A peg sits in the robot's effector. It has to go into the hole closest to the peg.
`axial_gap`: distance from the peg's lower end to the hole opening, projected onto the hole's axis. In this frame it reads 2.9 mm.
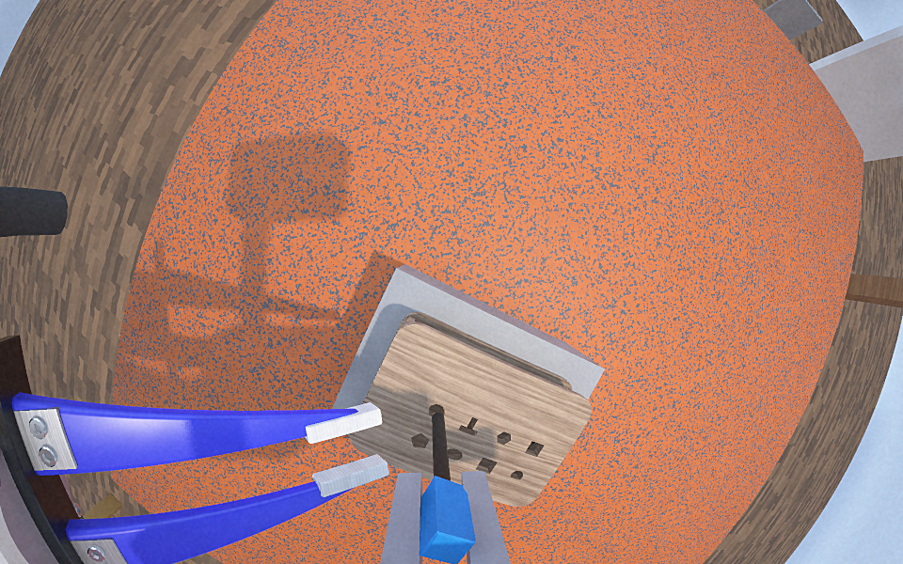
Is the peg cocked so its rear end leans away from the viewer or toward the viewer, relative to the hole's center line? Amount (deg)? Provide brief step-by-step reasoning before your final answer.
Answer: If it were straight, the peg would be seen about 27° from end-on
It's seen about 27° from end-on
Its rear end leans 27 - 27 = 0°
Answer: 0°
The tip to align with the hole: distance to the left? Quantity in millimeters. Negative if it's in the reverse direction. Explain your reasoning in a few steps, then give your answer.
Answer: Tip at (438, 417), hole at (436, 411)
Gap along the axis ≈ 2.9 mm
Pushed straight in, it lands at (437, 414)
Its miss has a component of 1.6 px to the right
Scale that way ≈ 2.44 px/mm
Offset = 1.6 / 2.44 = 0.7 mm
Answer: 0.7
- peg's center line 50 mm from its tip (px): (443, 494)
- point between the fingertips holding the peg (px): (441, 478)
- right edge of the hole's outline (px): (444, 411)
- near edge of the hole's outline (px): (435, 404)
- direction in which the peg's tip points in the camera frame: [-0.07, -0.07, 0.99]
